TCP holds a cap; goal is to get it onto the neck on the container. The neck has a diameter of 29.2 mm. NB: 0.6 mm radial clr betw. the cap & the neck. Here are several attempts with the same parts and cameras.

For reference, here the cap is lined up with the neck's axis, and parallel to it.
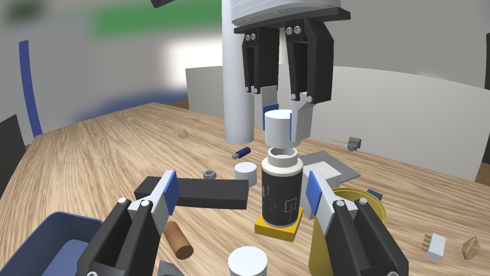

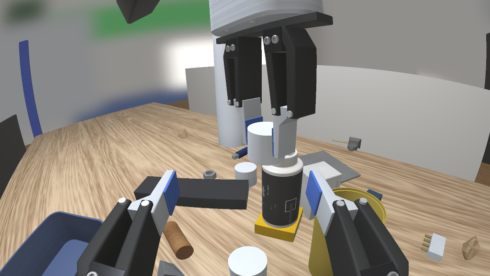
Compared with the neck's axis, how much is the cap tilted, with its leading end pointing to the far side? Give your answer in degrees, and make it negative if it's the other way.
2
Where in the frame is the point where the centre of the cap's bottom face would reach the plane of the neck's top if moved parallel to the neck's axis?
[266, 157]
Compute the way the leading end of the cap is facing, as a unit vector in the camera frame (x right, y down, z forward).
[0.02, 0.93, 0.38]

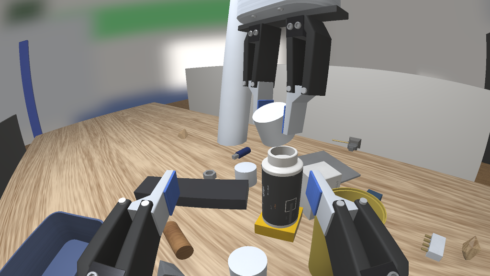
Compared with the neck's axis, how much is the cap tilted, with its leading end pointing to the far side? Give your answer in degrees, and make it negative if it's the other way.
16
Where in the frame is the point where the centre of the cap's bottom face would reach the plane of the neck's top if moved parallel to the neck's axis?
[278, 149]
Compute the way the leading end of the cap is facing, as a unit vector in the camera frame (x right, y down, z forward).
[0.35, 0.79, 0.51]

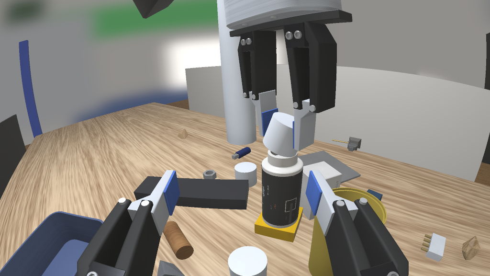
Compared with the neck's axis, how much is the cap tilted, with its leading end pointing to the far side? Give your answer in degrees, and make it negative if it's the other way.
3
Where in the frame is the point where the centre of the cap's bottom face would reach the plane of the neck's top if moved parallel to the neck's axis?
[279, 153]
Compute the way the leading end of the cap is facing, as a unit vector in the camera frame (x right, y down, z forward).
[-0.30, 0.85, 0.43]

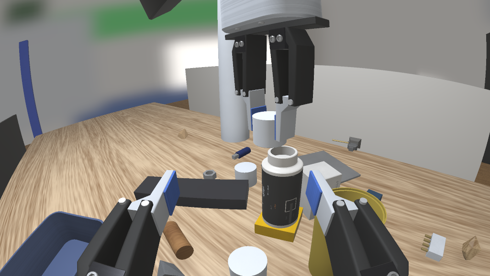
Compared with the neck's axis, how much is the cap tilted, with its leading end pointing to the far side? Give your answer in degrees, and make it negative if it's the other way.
0
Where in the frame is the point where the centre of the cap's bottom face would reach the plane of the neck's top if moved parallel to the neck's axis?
[269, 146]
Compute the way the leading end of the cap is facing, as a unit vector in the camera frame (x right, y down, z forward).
[0.05, 0.94, 0.34]

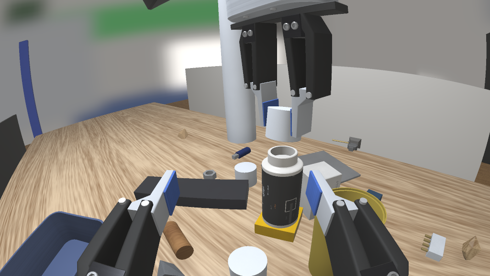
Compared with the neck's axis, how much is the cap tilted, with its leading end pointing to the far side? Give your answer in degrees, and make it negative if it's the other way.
-8
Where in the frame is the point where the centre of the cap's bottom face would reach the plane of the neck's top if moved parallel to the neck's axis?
[282, 151]
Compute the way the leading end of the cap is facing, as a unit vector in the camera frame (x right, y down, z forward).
[-0.06, 0.97, 0.23]

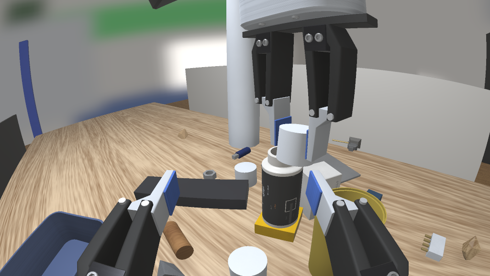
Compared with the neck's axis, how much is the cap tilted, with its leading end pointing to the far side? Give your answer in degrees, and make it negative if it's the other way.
-6
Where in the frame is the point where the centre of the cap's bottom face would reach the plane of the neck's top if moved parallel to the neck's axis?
[295, 161]
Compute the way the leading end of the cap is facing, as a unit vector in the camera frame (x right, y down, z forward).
[-0.05, 0.96, 0.26]

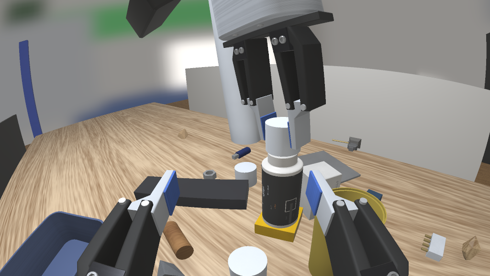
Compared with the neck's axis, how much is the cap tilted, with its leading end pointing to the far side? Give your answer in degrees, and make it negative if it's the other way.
0
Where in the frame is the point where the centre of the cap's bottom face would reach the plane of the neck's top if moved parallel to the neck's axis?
[283, 151]
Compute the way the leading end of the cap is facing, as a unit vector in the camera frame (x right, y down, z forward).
[0.05, 0.94, 0.34]
